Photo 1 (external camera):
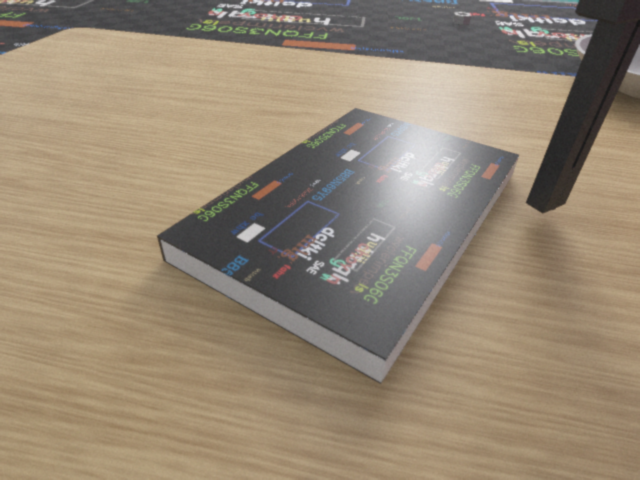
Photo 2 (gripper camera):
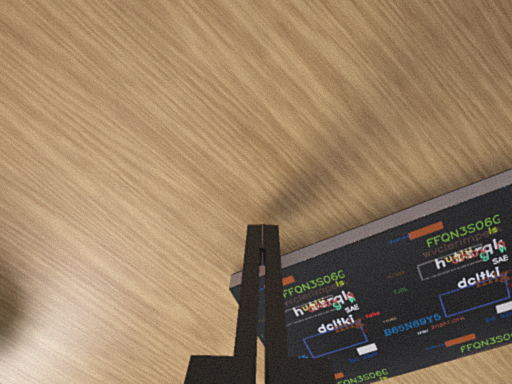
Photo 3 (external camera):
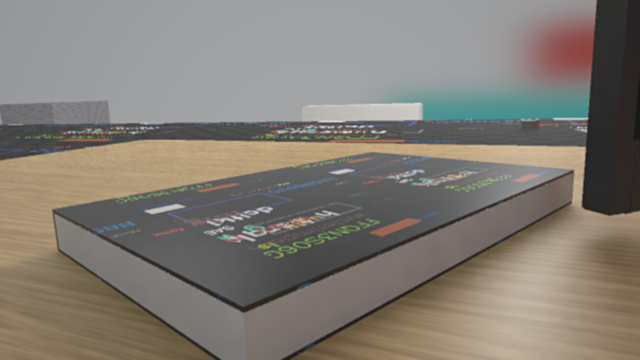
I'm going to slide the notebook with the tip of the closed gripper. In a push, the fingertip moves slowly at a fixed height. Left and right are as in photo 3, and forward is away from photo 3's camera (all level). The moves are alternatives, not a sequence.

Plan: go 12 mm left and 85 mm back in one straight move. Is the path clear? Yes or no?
Yes

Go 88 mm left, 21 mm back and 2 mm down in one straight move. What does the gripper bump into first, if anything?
The notebook

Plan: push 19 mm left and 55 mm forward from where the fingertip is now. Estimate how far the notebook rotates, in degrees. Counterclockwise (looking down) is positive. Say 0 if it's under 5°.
22

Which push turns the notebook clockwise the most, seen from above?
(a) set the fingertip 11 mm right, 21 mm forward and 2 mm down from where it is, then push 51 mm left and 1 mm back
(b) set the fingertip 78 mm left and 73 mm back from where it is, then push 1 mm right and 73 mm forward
(b)

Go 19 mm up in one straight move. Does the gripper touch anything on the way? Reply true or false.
false
